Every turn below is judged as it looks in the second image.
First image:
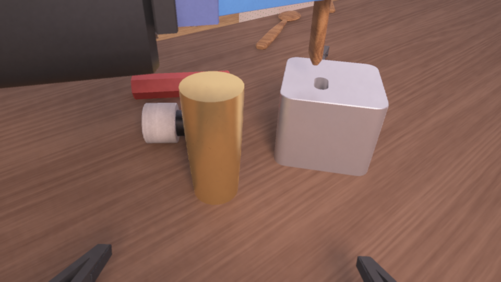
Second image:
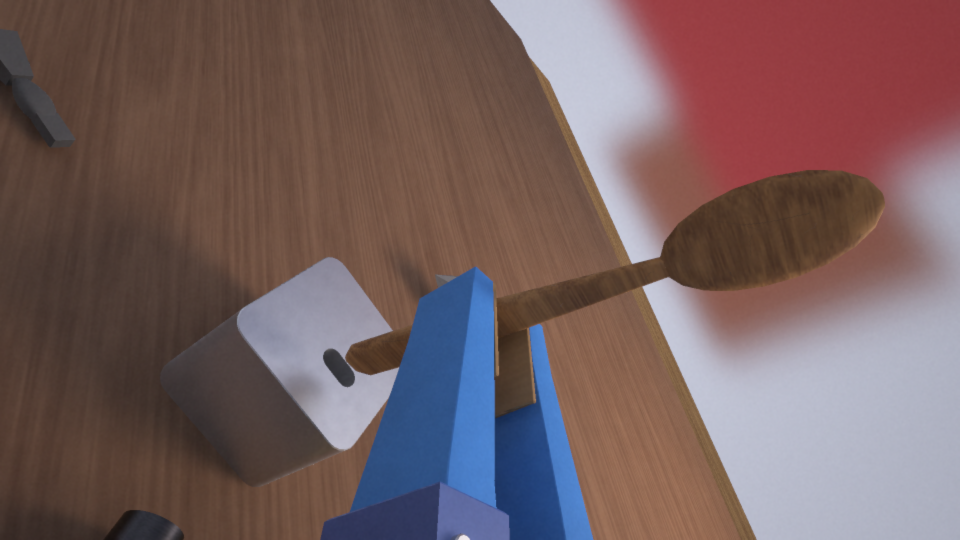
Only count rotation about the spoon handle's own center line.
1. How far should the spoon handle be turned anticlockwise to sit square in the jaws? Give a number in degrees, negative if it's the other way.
9.3
